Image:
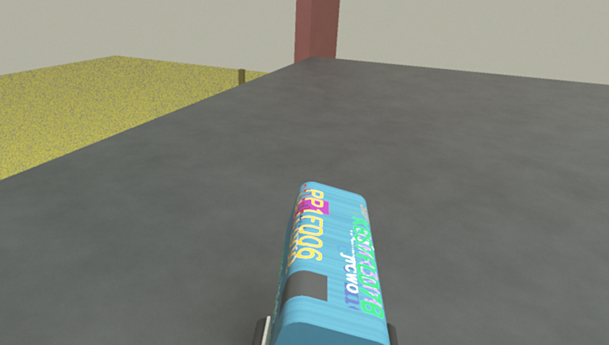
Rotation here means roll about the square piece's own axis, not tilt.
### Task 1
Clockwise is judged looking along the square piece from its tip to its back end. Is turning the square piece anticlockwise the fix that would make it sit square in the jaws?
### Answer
no

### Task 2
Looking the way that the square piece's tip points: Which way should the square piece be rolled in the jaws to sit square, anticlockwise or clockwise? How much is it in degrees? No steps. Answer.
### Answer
anticlockwise, 18°
